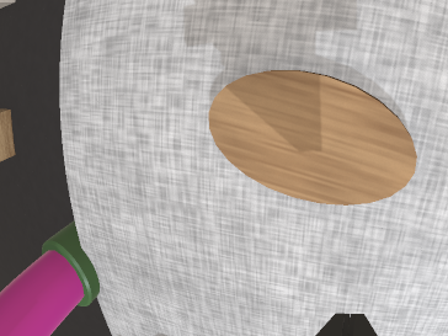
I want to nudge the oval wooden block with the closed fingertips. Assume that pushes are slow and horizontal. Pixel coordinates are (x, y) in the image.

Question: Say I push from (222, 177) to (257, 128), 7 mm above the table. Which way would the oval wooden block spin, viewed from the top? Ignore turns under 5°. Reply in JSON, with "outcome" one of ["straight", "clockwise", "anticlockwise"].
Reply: {"outcome": "clockwise"}
